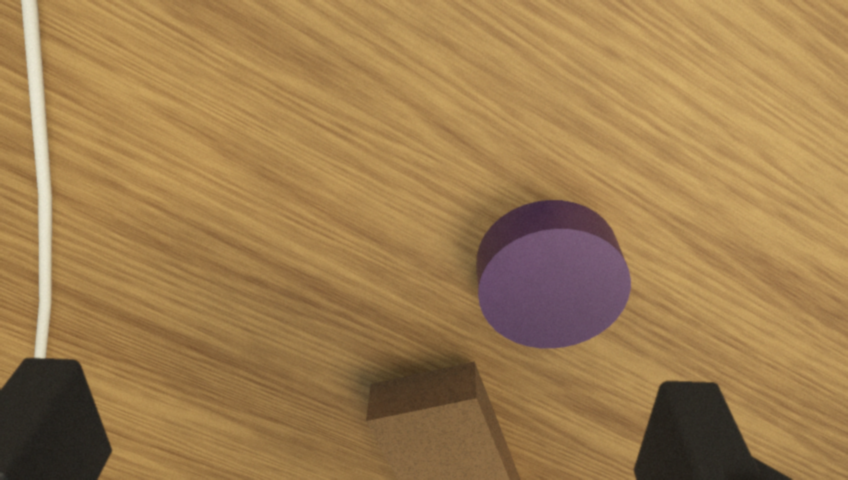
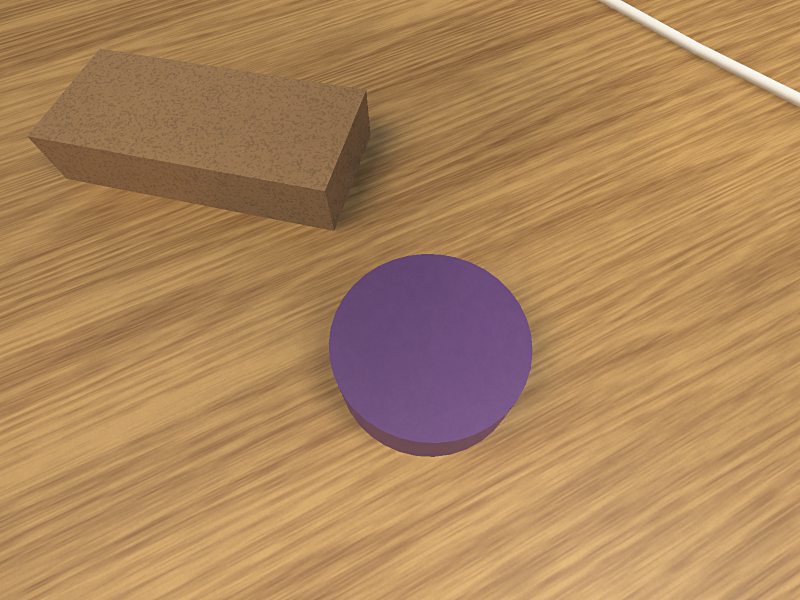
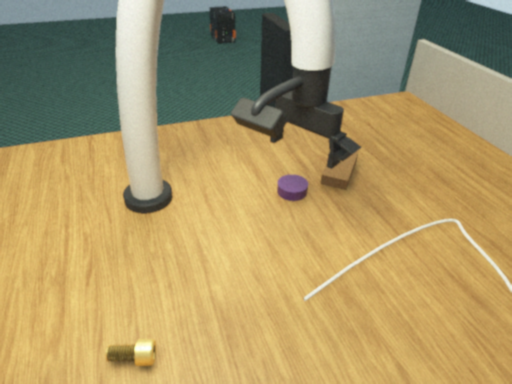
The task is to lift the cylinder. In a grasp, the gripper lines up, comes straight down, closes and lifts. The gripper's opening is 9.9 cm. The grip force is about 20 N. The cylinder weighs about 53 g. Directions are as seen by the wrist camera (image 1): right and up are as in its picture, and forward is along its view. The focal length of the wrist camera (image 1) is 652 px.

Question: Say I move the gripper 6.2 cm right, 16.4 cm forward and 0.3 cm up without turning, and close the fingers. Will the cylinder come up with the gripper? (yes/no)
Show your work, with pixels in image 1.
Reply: Open fingertips: (429, 303) and (658, 311)
Their height above the table: 0.5 cm
Way in: clear.
The fingers overlap it by 1.7 cm from their tips.
Width at the pads: 5.5 cm
Once gripped, the pads press on it about 20° from head-on.
Weight: about 53 g
Center of mass: (550, 276), 2.1 cm horizontally from the middle of where it's gripped
The pads can hold that.
Answer: yes

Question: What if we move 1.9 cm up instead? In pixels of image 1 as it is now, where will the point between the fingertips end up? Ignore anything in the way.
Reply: (370, 315)

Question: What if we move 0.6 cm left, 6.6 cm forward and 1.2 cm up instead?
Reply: (367, 312)
